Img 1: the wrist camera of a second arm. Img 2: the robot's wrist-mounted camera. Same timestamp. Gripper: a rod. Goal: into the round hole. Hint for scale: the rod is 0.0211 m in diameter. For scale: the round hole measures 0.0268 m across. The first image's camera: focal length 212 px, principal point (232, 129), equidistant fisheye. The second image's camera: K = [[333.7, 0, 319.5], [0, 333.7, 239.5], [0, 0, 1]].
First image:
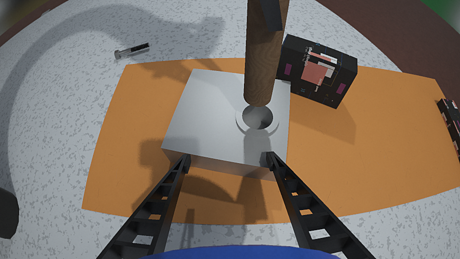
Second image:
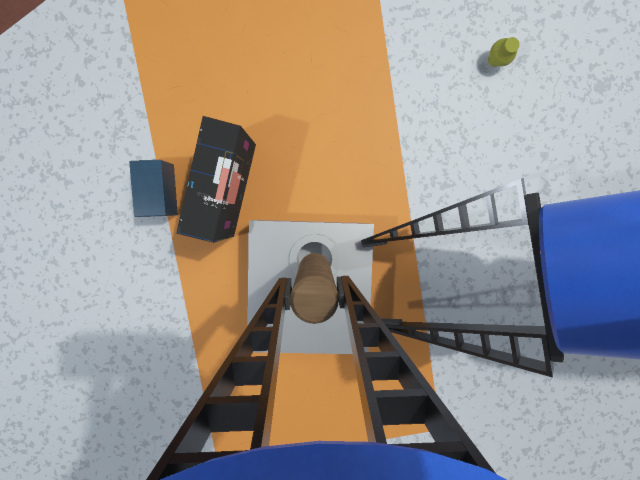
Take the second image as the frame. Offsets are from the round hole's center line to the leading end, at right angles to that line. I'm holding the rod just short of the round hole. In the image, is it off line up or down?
down
